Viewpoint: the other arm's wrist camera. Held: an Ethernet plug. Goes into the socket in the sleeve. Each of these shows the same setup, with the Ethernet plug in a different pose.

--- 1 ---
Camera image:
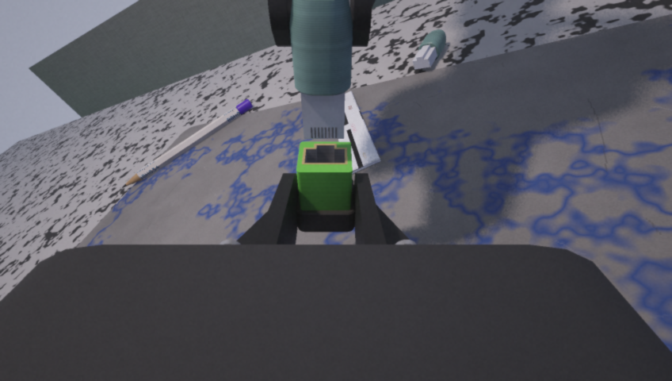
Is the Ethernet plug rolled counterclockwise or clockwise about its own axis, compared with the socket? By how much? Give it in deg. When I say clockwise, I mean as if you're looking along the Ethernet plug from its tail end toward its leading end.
0 deg
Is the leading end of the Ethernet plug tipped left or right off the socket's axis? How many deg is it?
0 deg

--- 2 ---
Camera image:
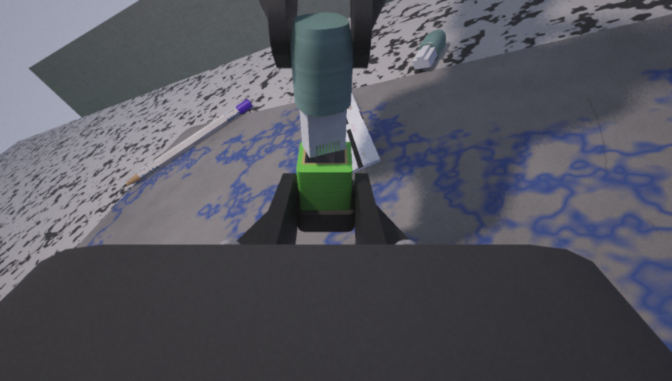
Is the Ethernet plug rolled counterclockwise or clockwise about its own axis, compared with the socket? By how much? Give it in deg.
counterclockwise, 24 deg
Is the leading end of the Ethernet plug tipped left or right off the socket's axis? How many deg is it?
0 deg

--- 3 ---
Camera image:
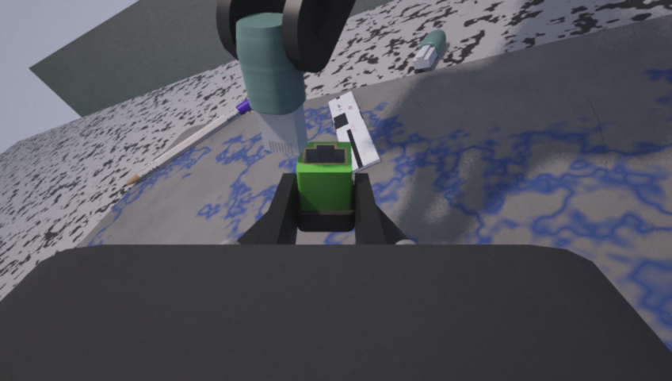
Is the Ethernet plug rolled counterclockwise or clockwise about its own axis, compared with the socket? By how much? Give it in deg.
clockwise, 19 deg
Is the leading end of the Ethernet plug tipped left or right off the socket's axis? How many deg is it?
right, 3 deg

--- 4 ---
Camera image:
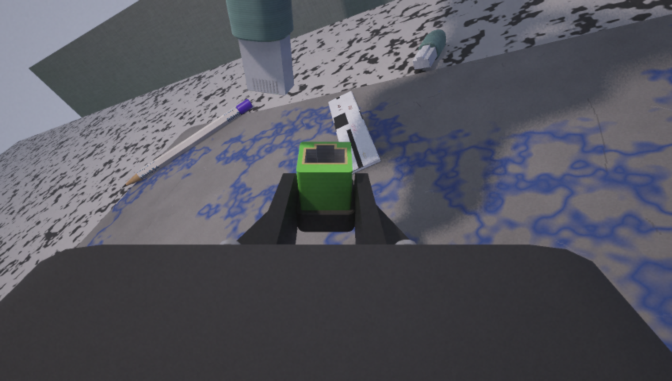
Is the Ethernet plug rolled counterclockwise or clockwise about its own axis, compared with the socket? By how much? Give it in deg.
clockwise, 16 deg
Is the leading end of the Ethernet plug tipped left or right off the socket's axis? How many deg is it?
0 deg

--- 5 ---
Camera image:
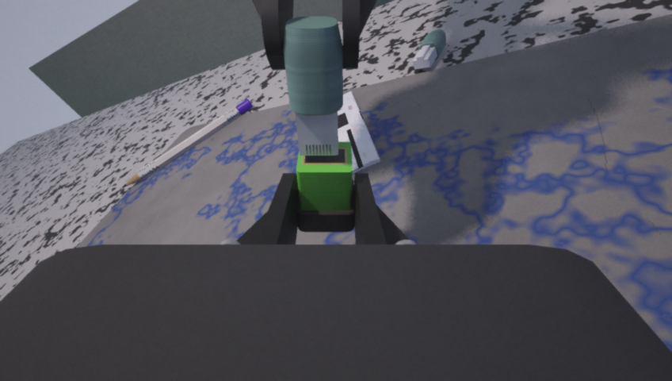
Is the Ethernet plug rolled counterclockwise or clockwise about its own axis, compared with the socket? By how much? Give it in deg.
clockwise, 1 deg
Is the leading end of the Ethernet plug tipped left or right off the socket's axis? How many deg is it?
right, 1 deg

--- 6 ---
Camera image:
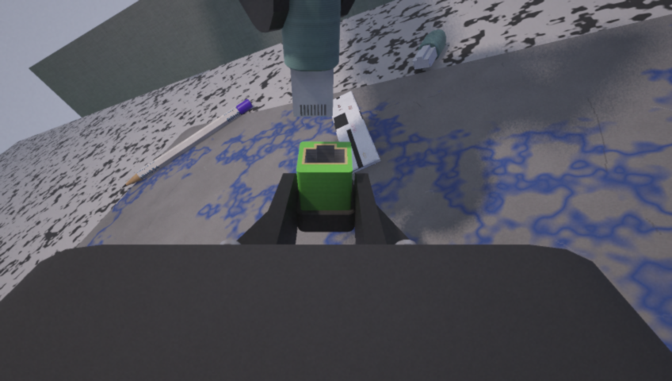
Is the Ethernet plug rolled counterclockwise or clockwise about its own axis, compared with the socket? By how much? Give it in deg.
counterclockwise, 4 deg
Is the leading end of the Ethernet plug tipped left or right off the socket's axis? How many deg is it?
left, 1 deg

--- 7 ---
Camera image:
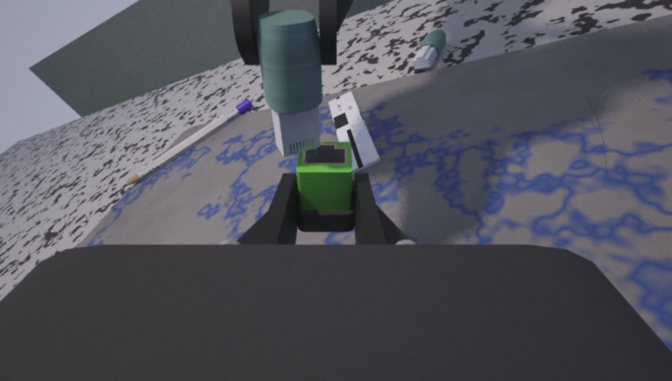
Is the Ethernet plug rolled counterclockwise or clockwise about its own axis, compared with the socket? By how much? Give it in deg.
counterclockwise, 27 deg
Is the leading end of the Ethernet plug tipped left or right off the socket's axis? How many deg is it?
0 deg
